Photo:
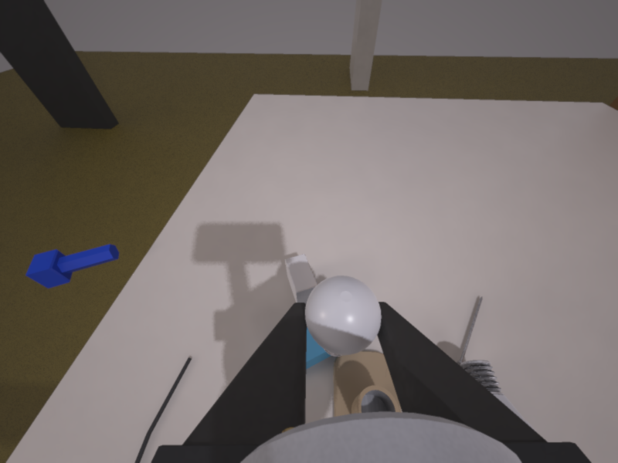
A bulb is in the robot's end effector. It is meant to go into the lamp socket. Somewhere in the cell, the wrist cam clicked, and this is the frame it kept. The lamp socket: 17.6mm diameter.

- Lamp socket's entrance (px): x=378, y=410
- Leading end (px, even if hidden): x=336, y=340
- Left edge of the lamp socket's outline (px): x=361, y=410
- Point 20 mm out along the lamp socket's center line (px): x=387, y=406
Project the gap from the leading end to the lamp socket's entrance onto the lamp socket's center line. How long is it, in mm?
Hard to tell from nearly end-on: roughly 8 to 24 mm. A side view would settle it.
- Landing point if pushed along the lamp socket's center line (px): x=334, y=348
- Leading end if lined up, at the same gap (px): x=385, y=406
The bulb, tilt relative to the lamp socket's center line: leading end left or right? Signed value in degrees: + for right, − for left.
0.0
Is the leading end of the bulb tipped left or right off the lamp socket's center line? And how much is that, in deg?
0.0°
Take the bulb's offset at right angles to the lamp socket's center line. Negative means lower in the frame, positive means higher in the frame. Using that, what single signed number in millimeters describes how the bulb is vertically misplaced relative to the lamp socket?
+29.1 mm
